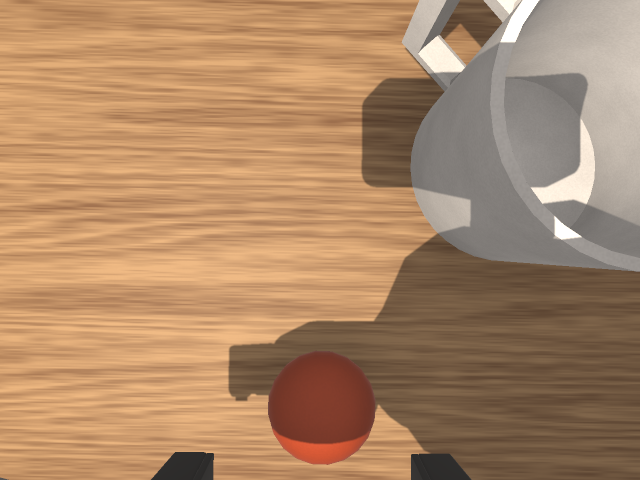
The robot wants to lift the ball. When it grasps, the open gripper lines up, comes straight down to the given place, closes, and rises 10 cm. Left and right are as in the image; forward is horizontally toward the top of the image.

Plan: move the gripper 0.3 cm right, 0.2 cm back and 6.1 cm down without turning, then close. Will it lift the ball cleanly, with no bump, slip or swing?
Yes

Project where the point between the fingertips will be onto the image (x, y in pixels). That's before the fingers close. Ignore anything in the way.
[320, 410]

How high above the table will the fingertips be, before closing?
2.5 cm

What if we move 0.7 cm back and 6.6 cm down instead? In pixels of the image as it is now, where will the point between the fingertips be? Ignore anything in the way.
[313, 420]

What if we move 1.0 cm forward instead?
[312, 440]

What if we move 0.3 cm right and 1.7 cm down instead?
[321, 451]

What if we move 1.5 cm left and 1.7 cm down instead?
[265, 451]

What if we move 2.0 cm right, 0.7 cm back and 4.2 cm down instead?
[365, 442]

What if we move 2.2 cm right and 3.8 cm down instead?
[374, 427]

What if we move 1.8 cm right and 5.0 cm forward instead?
[376, 300]
